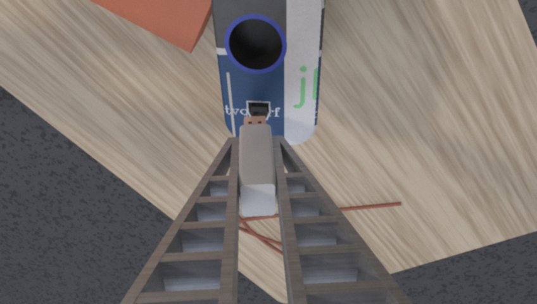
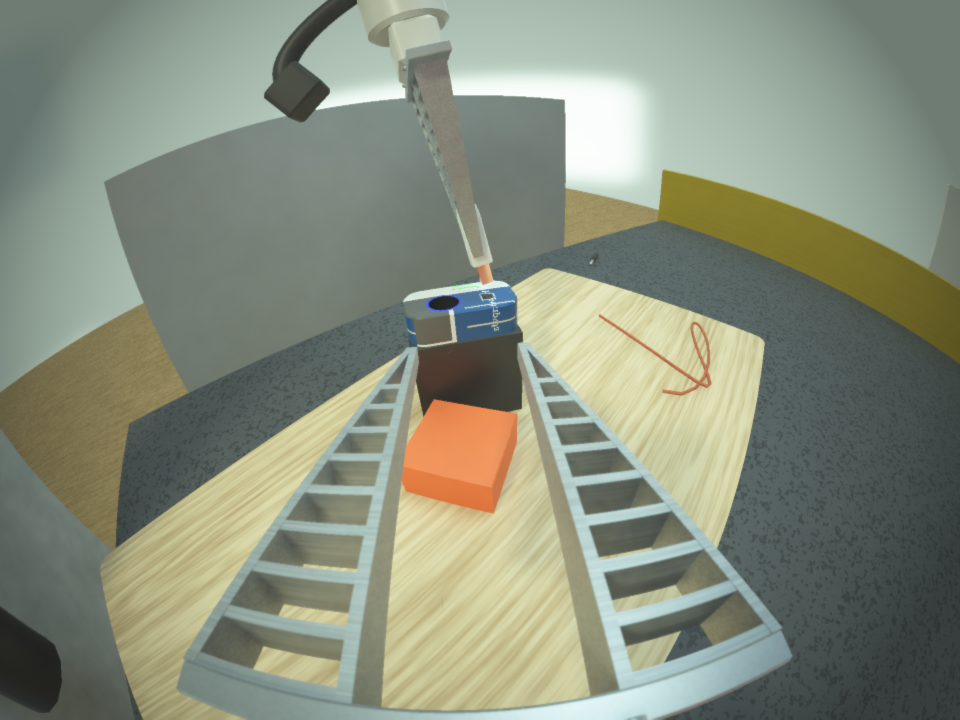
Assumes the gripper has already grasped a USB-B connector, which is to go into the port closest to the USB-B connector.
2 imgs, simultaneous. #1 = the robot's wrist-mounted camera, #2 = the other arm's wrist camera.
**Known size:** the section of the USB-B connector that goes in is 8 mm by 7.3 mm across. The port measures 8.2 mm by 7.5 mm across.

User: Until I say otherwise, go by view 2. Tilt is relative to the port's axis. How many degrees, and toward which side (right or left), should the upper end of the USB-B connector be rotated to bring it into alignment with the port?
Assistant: 12° to the right
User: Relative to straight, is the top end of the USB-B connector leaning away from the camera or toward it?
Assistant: It leans 7 degrees away from the camera.
